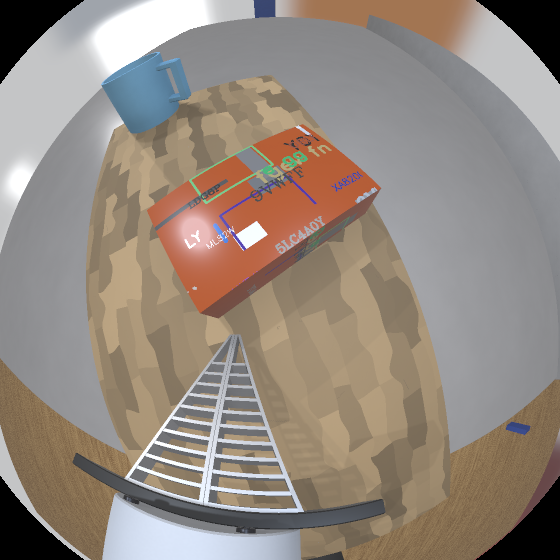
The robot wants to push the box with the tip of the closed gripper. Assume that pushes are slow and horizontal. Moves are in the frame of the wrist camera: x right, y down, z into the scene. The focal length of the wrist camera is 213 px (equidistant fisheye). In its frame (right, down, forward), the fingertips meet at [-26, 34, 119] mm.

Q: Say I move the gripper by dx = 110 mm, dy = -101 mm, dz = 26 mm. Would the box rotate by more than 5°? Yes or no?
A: No
